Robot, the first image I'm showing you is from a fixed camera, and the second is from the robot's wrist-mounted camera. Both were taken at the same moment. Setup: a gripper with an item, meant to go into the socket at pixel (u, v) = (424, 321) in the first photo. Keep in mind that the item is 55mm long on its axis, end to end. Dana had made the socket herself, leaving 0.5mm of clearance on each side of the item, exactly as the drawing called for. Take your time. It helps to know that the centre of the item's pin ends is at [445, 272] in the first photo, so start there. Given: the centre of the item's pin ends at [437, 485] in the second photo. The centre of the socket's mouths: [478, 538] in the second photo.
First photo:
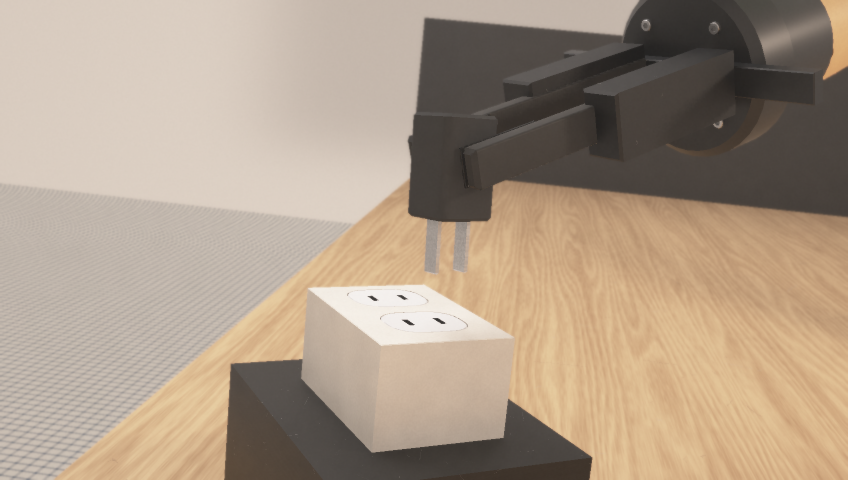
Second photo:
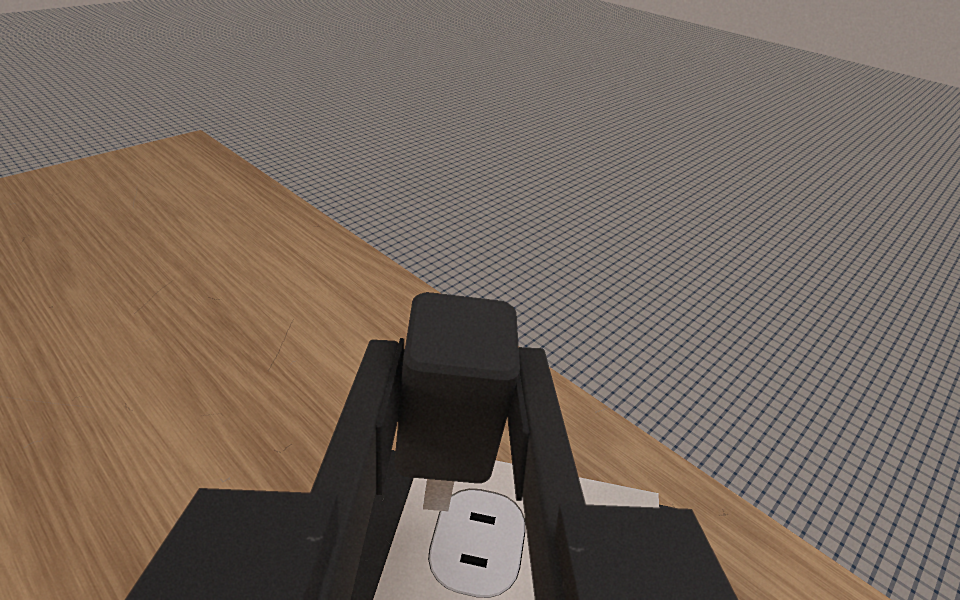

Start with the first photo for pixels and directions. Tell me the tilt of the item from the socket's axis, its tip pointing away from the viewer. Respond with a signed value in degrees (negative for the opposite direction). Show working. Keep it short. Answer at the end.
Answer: If it were straight, the item would be seen about 77° from end-on
It's seen about 81° from end-on
Its tail end leans 81 - 77 = 4° away from the viewer, so its tip points toward the viewer
Answer: -4
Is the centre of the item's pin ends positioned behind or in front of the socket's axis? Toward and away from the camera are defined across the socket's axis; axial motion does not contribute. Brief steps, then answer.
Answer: The first photo: tip at [445, 272], socket at [424, 321]
The second photo: tip at [437, 485], socket at [478, 538]
Let g be the gap along the axis, d the offset away from the first photo's camera, and s the offset to the right in the first photo
s ≈ 6.0 mm
In the first photo it looks 17.8 mm out along the axis: 0.96 g + 0.28 d = 17.8
In the second photo it looks -12.0 mm across the axis (right is positive): 0.84 d - 0.54 s = -12.0
Solving: g = 21.6 mm, d = -10.4 mm
Answer: In front
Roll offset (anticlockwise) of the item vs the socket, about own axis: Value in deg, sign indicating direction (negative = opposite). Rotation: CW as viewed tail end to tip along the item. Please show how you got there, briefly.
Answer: Across its tip, its midline runs from [429, 273] to [461, 271]
Matched to the socket, that would run from [427, 272] to [463, 271]
So it's rolled about 11° anticlockwise
Answer: 11
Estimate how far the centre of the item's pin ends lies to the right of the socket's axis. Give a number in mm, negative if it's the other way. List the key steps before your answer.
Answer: Tip at [445, 272], socket at [424, 321]
Gap along the axis ≈ 21.5 mm
Pushed straight in, it lands at [439, 331]
Its miss has a component of 16.6 px to the right
Scale that way ≈ 2.79 px/mm
Offset = 16.6 / 2.79 = 5.9 mm
Answer: 5.9
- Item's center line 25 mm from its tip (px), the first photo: [450, 200]
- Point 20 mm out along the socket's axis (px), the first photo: [429, 268]
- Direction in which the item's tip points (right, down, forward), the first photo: [-0.06, 0.99, 0.12]
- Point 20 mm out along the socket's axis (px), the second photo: [483, 497]
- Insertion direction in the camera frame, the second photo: [-0.06, 0.78, 0.62]
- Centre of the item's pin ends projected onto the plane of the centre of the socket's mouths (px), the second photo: [435, 530]
